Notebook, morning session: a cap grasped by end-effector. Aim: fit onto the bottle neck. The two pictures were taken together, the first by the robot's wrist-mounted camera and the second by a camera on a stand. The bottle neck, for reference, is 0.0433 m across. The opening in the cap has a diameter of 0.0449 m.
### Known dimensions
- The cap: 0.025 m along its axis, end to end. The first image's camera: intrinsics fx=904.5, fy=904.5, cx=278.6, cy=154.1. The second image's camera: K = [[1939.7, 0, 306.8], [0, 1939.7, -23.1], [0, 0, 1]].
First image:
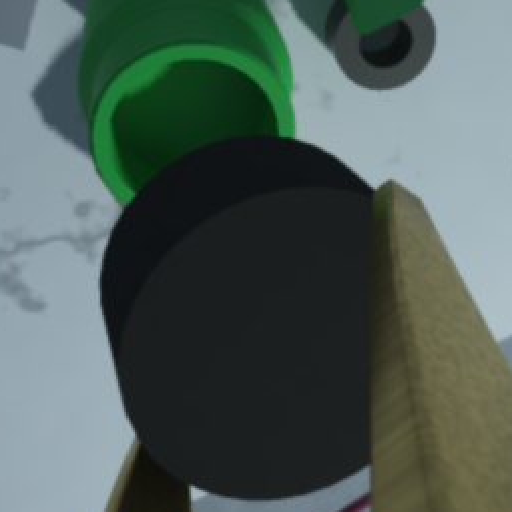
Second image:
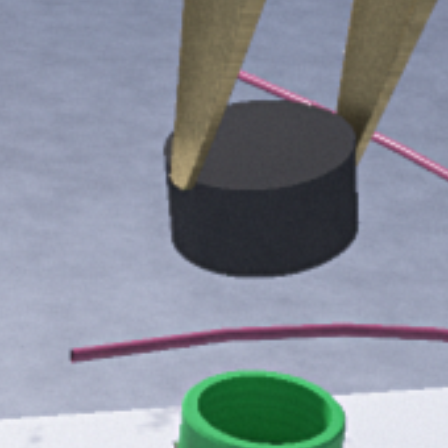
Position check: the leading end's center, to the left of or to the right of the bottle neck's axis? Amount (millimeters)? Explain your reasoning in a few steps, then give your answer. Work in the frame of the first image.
Leading end at (249, 275), bottle neck at (194, 139)
Gap along the axis ≈ 49.5 mm
Pushed straight on, it lands at (221, 145)
Its miss has a component of 25.4 px to the right
Scale that way ≈ 4.79 px/mm
Offset = 25.4 / 4.79 = 5.3 mm
So: right, 5.3 mm
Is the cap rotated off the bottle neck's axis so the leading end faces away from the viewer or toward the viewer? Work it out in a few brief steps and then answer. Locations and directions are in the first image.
Leading end at (249, 275)
20 mm back along its center line: (285, 335)
If it were straight, that would be at (266, 353)
The difference has a component of 13.0 px toward the viewer
At about 5.62 px/mm, that's 13.0 / 5.62 = 2.3 mm
Its rear end leans asin(2.3 / 20) = 7° that way, so its leading end points away from the viewer
So: away
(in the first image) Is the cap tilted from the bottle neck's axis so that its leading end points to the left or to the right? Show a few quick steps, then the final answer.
Leading end at (249, 275)
20 mm back along its center line: (285, 335)
If it were straight, that would be at (266, 353)
The difference has a component of 21.9 px to the right
At about 7.06 px/mm, that's 21.9 / 7.06 = 3.1 mm
Its rear end leans asin(3.1 / 20) = 9° that way, so its leading end points to the left
So: left
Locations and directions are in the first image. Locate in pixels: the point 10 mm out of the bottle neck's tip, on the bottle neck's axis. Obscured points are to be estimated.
(198, 160)
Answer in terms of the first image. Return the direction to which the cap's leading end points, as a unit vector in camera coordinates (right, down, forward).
[-0.28, -0.30, 0.91]
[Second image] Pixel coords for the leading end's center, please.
(265, 228)
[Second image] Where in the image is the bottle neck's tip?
(264, 409)
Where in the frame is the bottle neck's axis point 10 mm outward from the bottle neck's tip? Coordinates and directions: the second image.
(269, 374)
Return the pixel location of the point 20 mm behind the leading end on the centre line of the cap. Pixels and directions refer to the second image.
(260, 159)
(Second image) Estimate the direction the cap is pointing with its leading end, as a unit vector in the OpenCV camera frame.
[0.05, 0.92, 0.39]
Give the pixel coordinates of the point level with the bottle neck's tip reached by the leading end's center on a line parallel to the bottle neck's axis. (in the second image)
(245, 402)
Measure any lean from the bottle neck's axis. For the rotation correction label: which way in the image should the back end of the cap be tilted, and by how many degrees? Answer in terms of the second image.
Right, 9°
